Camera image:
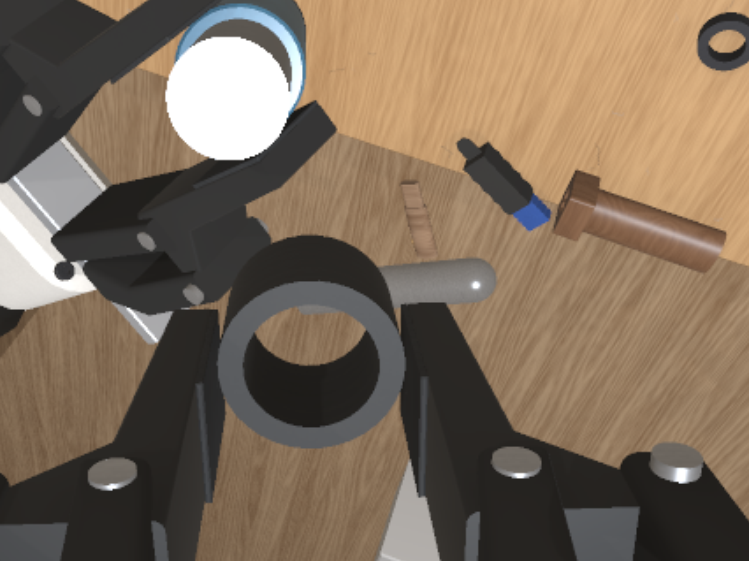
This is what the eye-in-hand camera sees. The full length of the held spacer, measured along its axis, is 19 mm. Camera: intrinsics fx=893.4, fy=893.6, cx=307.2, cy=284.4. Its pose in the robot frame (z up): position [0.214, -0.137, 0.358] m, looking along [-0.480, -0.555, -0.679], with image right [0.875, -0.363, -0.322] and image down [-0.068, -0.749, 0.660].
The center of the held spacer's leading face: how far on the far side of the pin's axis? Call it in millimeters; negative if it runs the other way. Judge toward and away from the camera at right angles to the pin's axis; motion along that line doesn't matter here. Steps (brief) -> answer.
Leading end at (309, 311), pin at (227, 100)
Gap along the axis ≈ 0.2 mm
Pushed straight on, it lands at (309, 311)
Its miss has a component of 199.6 px further from the camera
Scale that way ≈ 6.29 px/mm
Offset = 199.6 / 6.29 = 31.7 mm
=> 31.7
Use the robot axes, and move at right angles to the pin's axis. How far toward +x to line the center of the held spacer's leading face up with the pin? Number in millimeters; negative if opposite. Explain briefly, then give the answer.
Move to the right ≈ -16.1 mm, along [0.84, -0.47, -0.28]
Move further from the camera ≈ -31.7 mm, along [-0.35, -0.85, 0.40]
x: -16.1 × 0.84 + -31.7 × -0.35 = -2.4 mm
=> -2.4
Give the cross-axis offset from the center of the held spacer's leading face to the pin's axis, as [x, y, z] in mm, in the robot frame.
[-2.3, 34.6, -8.1]
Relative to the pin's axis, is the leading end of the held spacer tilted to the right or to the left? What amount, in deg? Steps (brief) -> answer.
Leading end at (309, 311)
10 mm back along its center line: (310, 339)
If it were straight, that would be at (310, 339)
The difference has a component of 0.4 px to the right
At about 6.71 px/mm, that's 0.4 / 6.71 = 0.1 mm
Its tail end leans asin(0.1 / 10) = 1° that way, so its leading end points to the left
=> left, 1 deg
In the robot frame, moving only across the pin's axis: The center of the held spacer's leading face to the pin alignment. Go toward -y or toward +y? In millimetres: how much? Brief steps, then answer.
Move to the right ≈ -16.1 mm, along [0.84, -0.47, -0.28]
Move further from the camera ≈ -31.7 mm, along [-0.35, -0.85, 0.40]
y: -16.1 × -0.47 + -31.7 × -0.85 = 34.5 mm
=> +y, 34.5 mm
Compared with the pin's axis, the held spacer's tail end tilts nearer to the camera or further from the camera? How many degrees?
0 deg
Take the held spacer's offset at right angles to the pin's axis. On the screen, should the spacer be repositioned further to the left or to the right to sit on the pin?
It should be repositioned further to the left.
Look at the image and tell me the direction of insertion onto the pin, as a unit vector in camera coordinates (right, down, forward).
[0.00, -0.37, 0.93]
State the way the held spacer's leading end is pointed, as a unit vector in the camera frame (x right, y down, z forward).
[-0.01, -0.37, 0.93]
